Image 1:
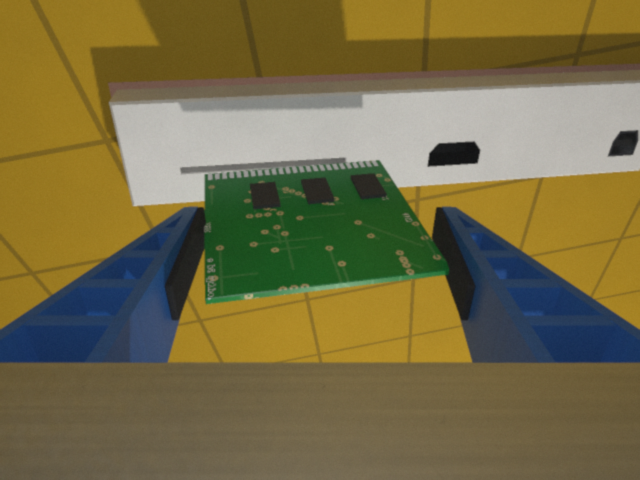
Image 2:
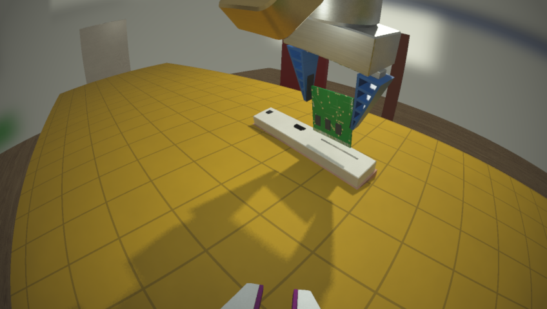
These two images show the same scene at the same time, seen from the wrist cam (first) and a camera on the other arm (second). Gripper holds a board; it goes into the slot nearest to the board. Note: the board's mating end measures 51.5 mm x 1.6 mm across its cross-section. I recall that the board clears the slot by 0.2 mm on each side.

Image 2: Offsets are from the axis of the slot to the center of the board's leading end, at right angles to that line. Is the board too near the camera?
No
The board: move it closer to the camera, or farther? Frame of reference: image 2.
Closer
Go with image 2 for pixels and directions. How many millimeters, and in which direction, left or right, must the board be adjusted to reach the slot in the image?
8.5 mm, right
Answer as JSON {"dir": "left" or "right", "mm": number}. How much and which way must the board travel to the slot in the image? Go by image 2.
{"dir": "right", "mm": 8.5}
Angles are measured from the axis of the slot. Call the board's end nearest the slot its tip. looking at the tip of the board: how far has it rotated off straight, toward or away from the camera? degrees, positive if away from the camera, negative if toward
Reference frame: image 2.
-3°
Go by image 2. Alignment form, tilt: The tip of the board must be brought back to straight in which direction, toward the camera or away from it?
The tip must be brought back 3° away from the camera.
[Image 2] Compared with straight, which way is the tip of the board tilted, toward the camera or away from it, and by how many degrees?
Toward the camera, 3°
